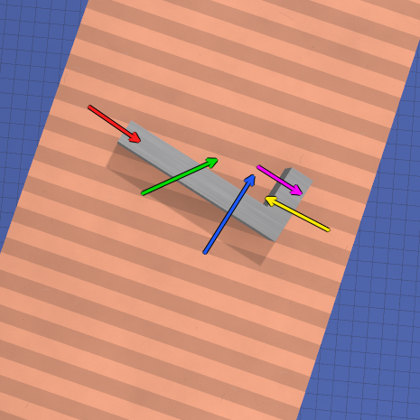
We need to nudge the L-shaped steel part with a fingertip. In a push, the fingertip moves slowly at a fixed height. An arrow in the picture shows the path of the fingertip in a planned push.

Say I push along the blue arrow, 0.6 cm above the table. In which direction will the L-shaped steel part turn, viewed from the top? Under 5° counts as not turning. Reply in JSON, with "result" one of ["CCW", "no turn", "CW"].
{"result": "CCW"}
